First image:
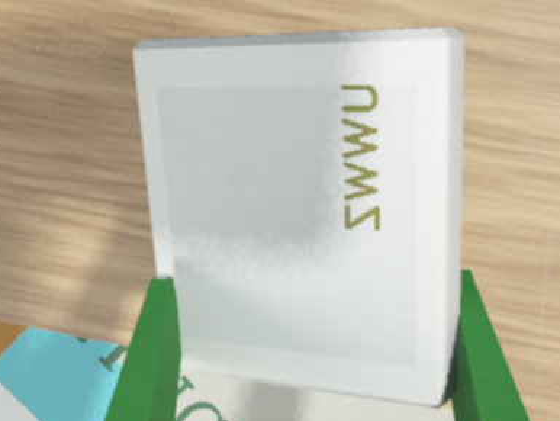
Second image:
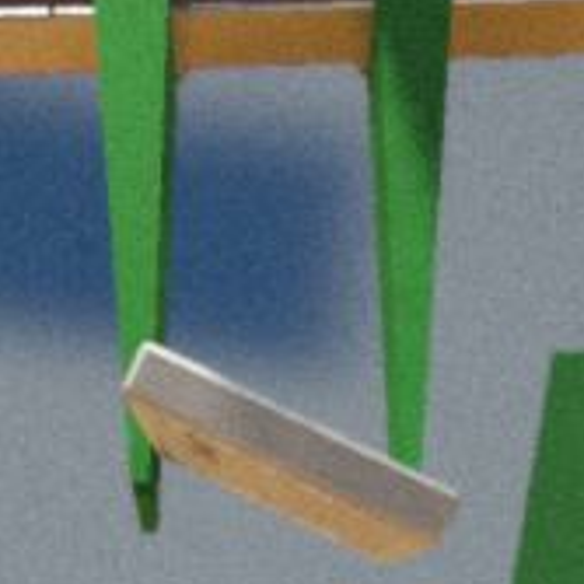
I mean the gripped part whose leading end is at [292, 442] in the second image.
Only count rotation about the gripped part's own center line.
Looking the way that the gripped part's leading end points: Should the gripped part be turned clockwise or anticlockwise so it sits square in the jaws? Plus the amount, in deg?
26 degrees clockwise
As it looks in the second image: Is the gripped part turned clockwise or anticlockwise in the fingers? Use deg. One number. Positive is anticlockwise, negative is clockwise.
-26
